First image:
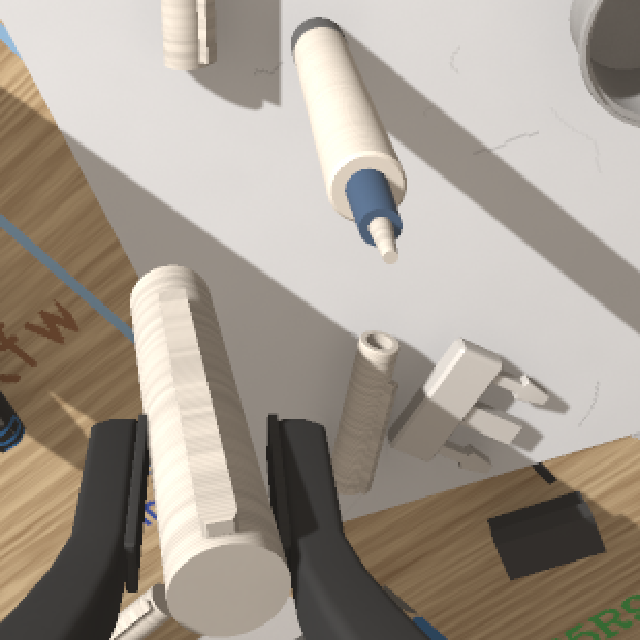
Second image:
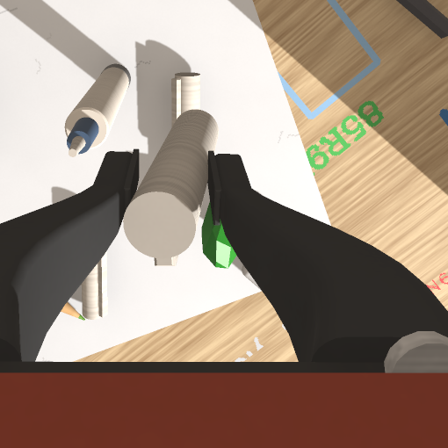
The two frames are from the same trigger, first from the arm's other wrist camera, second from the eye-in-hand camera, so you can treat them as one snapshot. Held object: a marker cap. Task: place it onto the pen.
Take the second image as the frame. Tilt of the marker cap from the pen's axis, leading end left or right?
Right

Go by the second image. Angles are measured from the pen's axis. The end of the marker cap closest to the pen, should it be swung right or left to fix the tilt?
It should be swung left.

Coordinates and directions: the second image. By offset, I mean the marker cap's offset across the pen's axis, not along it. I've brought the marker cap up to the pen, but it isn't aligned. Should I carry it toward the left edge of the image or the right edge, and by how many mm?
The left edge, 29 mm

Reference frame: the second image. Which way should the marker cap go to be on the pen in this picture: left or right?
left

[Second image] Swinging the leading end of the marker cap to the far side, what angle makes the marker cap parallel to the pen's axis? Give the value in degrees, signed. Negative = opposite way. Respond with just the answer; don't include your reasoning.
3.0

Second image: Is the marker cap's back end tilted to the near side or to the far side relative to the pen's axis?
Far side

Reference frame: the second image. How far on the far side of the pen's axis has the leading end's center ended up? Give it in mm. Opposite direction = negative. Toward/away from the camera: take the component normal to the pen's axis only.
-13

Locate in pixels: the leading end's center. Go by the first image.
[170, 300]

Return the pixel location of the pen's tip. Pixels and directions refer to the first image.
[390, 257]

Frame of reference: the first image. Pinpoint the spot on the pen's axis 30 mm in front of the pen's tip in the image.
[436, 389]

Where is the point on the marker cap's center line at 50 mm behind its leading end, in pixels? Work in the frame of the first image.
[225, 571]

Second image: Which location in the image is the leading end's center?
[196, 131]

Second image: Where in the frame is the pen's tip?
[72, 153]

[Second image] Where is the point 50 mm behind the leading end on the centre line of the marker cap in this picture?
[161, 219]

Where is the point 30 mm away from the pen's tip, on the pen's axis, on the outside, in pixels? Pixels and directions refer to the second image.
[45, 200]

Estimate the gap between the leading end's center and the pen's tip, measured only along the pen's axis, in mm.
1 mm

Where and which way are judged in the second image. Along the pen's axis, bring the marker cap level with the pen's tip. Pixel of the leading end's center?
[195, 130]

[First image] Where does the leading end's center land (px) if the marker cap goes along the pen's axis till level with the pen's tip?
[170, 296]

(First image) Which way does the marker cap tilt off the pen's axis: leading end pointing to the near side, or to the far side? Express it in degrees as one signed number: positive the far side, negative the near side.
0.0
